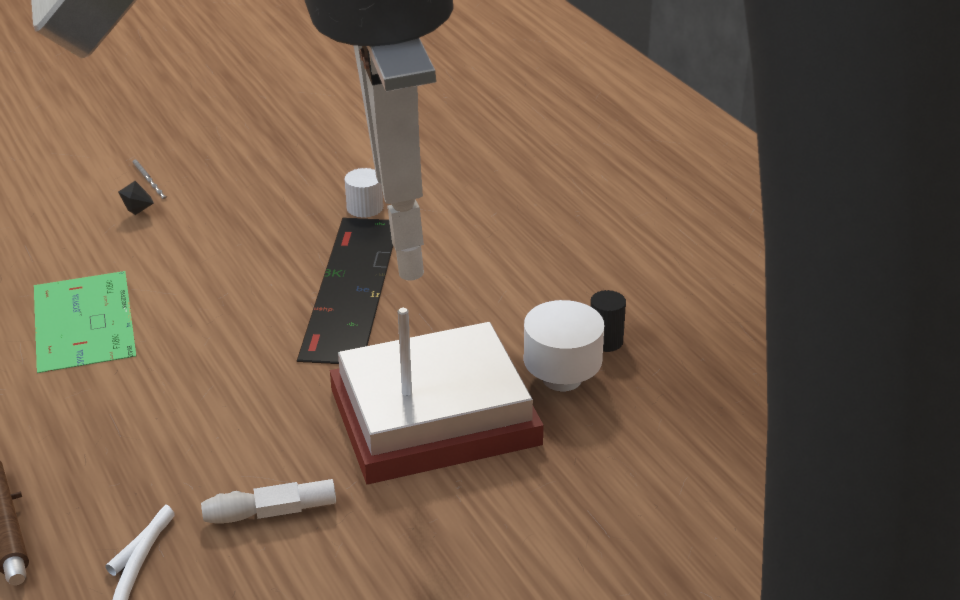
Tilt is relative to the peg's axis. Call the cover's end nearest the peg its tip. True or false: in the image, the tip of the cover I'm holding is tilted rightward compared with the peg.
True
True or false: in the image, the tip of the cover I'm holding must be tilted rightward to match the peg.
False
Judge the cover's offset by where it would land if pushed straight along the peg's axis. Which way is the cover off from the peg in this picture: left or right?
right
